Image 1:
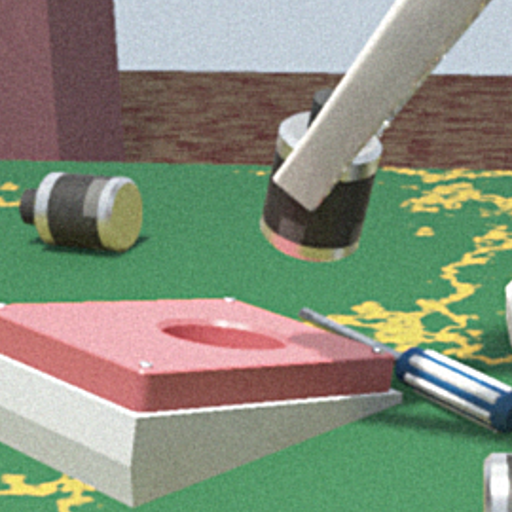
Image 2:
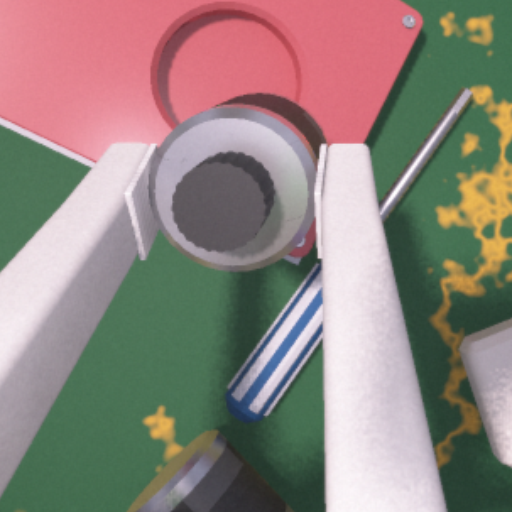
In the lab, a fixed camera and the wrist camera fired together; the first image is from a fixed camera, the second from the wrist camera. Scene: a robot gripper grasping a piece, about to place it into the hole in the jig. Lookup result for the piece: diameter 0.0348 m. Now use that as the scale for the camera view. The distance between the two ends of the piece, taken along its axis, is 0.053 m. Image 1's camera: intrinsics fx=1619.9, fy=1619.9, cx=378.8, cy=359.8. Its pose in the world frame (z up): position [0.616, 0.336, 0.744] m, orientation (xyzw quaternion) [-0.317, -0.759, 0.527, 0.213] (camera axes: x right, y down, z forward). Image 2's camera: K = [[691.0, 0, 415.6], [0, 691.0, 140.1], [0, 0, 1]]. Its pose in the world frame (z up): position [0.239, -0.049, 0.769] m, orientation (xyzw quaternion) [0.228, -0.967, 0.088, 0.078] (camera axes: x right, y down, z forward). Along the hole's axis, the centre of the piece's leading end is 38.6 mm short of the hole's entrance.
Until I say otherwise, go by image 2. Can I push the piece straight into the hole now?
Not yet. Swing the piece's back end 19 degrees to the right and 11 degrees toward the top of the picture, pivoting on its leading end. Shift the piece 0.025 m toward the top of the picture. Then guide it straight in.
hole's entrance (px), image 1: [224, 333]
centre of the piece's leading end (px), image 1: [308, 238]
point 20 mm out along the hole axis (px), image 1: [231, 278]
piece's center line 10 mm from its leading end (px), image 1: [314, 213]
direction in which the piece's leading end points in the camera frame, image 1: [-0.22, 0.81, 0.54]
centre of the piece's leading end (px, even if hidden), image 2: [264, 157]
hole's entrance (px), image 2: [233, 78]
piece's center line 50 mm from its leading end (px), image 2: [222, 204]
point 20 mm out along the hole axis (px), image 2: [242, 70]
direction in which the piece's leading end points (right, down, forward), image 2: [-0.06, -0.15, 0.99]
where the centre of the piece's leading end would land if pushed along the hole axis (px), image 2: [242, 158]
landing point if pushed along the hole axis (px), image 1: [293, 345]
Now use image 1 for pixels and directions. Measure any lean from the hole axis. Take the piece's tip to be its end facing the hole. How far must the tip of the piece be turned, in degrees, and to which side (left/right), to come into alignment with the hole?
4 degrees, right
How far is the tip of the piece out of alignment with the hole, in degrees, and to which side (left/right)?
4 degrees, left
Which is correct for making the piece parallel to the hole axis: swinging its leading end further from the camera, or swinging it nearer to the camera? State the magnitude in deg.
nearer, 21 degrees
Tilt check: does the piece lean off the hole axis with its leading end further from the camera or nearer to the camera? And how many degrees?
further, 21 degrees
